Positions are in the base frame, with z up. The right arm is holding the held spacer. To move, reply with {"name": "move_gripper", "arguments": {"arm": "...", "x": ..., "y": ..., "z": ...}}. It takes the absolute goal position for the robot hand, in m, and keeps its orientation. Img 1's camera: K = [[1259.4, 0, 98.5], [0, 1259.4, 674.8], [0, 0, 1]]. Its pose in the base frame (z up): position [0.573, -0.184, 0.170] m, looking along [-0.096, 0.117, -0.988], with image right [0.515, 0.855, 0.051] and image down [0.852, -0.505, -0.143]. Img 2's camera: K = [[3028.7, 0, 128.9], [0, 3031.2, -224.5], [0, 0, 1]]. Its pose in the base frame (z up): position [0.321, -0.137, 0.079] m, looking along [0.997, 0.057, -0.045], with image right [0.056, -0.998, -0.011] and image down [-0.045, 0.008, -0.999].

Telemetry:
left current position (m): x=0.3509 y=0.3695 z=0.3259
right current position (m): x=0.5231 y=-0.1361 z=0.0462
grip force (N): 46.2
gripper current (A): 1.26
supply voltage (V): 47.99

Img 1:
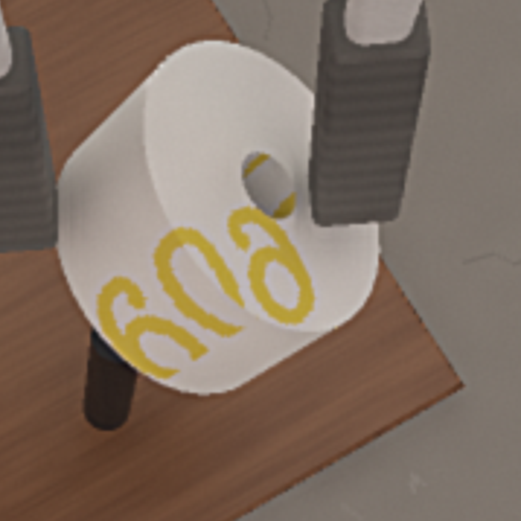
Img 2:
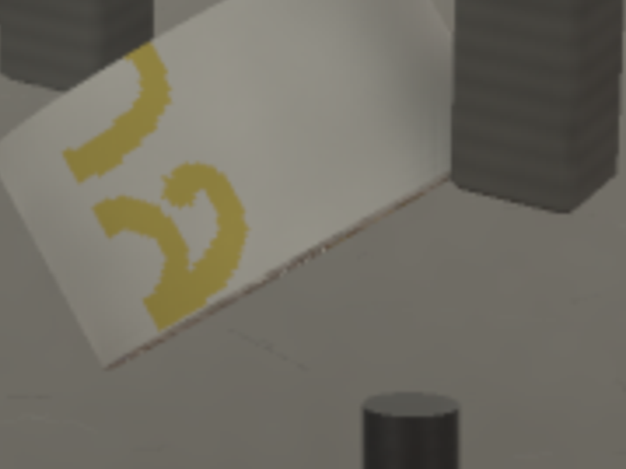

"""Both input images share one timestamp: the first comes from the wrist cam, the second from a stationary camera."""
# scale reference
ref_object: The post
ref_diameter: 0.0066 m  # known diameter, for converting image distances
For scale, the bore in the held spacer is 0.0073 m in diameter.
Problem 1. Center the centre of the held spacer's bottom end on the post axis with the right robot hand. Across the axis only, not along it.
{"name": "move_gripper", "arguments": {"arm": "right", "x": 0.5241, "y": -0.1429, "z": 0.0462}}
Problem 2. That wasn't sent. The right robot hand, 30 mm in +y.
{"name": "move_gripper", "arguments": {"arm": "right", "x": 0.5231, "y": -0.1061, "z": 0.0462}}
